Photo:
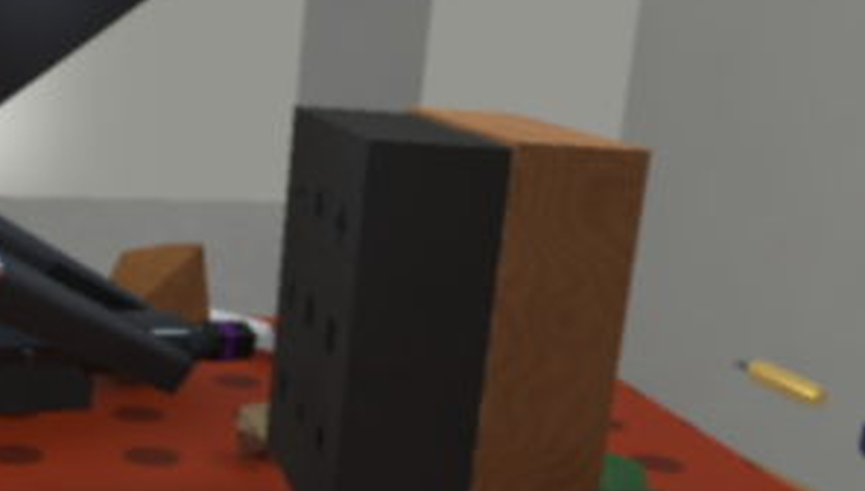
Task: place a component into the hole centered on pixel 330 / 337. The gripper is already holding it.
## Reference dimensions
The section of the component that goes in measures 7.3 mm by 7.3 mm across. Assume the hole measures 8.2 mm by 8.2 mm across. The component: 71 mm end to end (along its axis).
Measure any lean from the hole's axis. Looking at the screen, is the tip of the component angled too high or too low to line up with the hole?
Too high
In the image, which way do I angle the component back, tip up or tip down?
Tip down
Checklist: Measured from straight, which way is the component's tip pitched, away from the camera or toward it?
The tip is pitched 20° away from the camera.
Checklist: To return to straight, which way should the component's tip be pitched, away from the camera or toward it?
The tip should be pitched 20° toward the camera.
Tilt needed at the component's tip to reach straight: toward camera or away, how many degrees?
Toward, 20°
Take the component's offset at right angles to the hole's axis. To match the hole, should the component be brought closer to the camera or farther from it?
Closer
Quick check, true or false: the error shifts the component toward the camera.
False
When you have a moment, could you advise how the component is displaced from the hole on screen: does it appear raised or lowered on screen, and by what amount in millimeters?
Lowered, 1.4 mm
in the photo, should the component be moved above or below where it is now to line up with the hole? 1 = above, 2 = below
1
